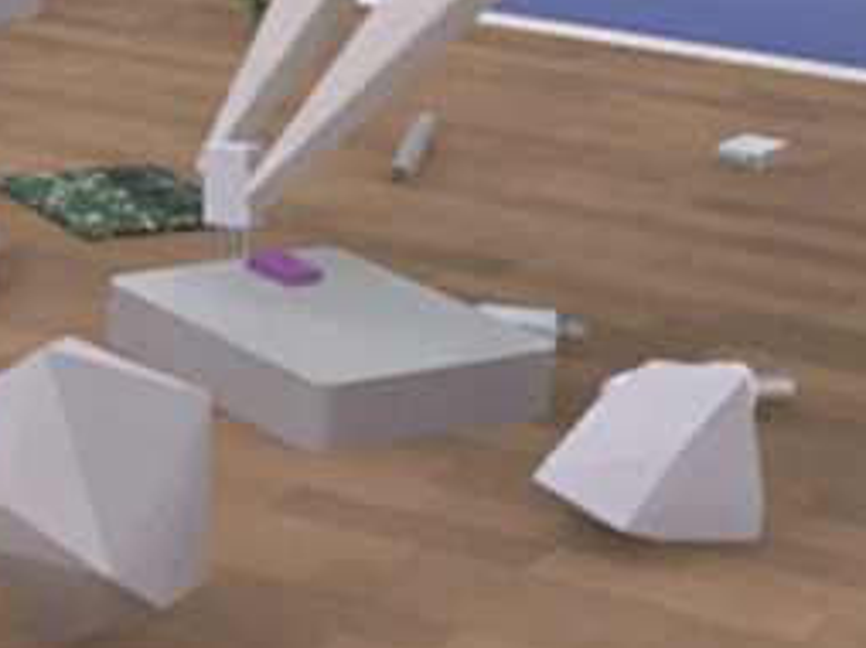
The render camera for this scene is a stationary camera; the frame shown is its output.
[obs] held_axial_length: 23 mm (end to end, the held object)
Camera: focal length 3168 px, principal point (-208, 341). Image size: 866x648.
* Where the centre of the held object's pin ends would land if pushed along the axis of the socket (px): (233, 268)
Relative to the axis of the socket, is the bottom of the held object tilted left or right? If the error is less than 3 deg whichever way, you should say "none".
Right
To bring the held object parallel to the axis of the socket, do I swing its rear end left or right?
Right
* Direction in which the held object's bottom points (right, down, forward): [0.04, 0.98, 0.21]
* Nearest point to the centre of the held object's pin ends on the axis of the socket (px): (285, 249)
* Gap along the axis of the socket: 0.3 cm
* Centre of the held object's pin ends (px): (233, 256)
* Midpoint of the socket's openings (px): (284, 261)
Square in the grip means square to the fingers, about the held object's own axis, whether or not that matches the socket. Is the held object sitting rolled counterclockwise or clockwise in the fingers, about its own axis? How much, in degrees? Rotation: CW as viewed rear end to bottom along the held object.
Hard to tell from this view: somewhere between 0.0 deg and 39.0 deg counterclockwise. I'd look again from closer, or from another side.
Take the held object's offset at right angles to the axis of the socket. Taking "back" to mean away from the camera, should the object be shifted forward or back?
back
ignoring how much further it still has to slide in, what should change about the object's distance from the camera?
make it farther
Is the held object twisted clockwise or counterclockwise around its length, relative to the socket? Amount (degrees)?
Can't tell exactly from this view: probably between 14.0 deg clockwise and 25.0 deg counterclockwise. A closer look or another angle would help.
